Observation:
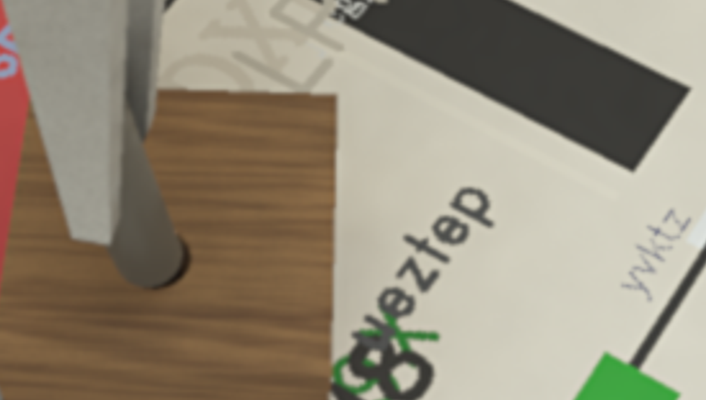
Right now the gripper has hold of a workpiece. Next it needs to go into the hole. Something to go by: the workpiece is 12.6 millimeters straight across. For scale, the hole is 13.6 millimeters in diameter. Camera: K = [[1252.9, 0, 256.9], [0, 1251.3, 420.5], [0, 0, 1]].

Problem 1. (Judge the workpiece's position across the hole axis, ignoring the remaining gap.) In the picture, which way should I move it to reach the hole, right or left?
right
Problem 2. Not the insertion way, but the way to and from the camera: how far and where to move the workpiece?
5.2 mm farther from the camera
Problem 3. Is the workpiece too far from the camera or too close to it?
Too close to the camera, by 5.2 mm.
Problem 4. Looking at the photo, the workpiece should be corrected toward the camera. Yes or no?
No
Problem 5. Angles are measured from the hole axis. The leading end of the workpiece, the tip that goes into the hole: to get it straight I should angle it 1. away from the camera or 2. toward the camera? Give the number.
2
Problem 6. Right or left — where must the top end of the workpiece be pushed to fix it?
It must be pushed to the right.
